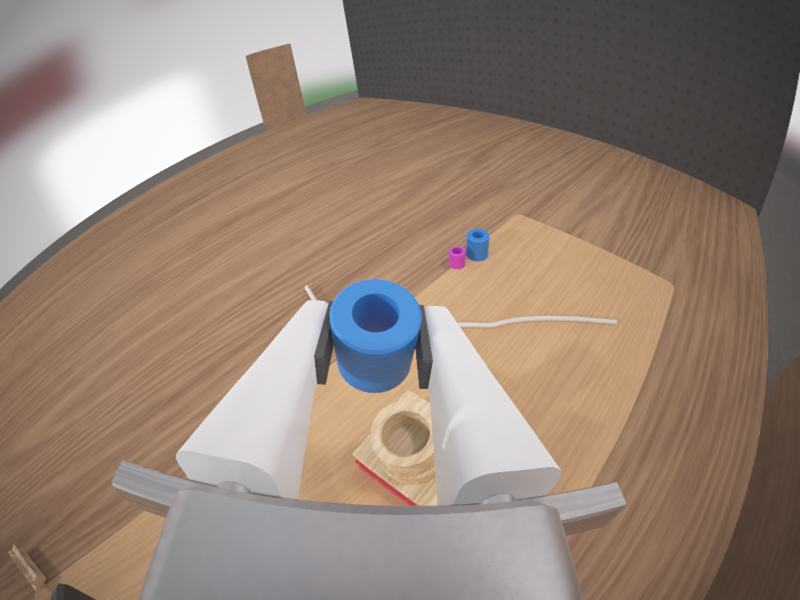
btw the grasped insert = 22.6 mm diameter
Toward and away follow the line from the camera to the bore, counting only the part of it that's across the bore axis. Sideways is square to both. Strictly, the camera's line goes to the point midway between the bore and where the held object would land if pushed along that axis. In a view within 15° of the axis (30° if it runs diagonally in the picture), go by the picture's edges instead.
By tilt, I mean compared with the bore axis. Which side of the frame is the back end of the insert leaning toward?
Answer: Right
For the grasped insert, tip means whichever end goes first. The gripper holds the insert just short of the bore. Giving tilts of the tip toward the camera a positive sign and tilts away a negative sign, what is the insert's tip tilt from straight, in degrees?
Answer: -9°
